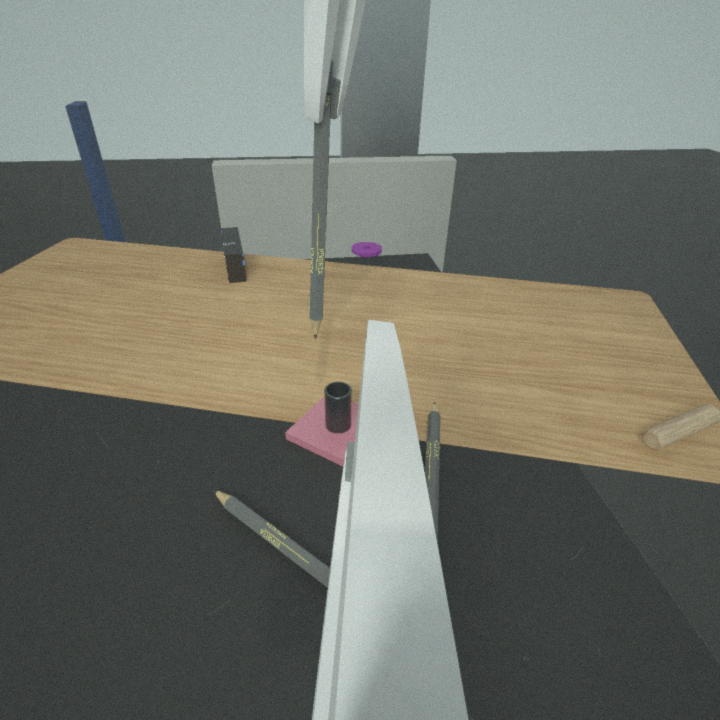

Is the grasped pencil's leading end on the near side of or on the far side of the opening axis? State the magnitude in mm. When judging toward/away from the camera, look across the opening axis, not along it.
8.1 mm to the far side

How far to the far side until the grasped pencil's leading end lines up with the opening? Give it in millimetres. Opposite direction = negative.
-8.1

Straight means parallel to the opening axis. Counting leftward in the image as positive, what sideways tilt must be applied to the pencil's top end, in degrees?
4°

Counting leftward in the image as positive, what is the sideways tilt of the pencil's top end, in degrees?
-4°

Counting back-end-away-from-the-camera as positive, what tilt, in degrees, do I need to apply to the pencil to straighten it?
-5 degrees

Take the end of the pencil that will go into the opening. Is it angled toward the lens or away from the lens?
Toward the lens
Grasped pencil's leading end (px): (315, 338)
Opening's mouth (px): (338, 389)
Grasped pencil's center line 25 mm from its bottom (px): (316, 301)
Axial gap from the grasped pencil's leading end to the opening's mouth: 34.2 mm
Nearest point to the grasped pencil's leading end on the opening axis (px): (337, 345)
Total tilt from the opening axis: 6°
